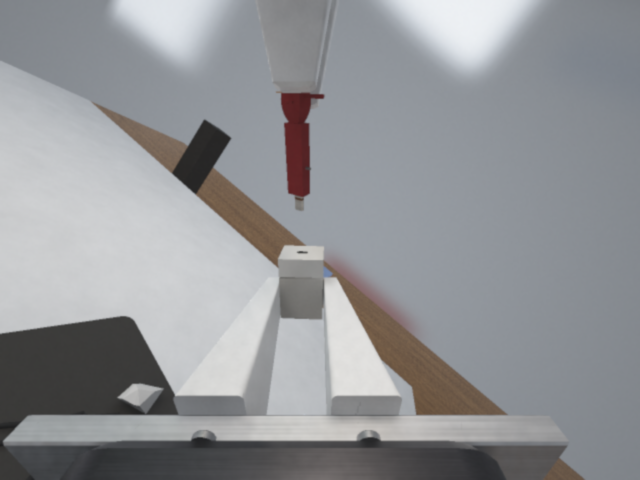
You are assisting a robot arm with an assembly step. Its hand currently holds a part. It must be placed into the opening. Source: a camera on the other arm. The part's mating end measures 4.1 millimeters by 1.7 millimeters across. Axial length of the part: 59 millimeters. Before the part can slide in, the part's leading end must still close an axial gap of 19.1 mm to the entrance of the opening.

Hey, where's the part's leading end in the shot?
x=299, y=209

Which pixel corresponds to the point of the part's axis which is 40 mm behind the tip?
x=295, y=100

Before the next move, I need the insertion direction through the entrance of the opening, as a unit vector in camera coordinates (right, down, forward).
[-0.01, 0.95, 0.32]

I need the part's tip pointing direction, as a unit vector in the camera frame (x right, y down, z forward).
[0.00, 0.86, 0.51]

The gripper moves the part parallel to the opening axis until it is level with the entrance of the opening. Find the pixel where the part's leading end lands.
x=300, y=252

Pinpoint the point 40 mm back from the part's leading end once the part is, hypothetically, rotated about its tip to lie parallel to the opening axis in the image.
x=298, y=101

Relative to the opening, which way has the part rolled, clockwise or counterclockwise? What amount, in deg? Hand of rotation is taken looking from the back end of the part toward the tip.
Can't tell exactly from this view: somewhere between 54 degrees clockwise and 7 degrees clockwise. A closer look or another angle would help.

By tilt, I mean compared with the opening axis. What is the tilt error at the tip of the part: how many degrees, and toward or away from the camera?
12° away from the camera

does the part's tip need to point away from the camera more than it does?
no

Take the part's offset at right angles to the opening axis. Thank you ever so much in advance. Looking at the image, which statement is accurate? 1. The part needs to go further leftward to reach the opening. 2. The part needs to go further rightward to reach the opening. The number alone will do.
2

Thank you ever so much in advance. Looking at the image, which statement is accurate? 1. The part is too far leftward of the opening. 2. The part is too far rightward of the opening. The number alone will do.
1

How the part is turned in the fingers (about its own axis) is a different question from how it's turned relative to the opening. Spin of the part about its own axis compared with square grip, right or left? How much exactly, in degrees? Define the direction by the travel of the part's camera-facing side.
Can't tell exactly from this view: somewhere between 45 degrees left and 1 degree right. I'd look again from closer, or from another side.
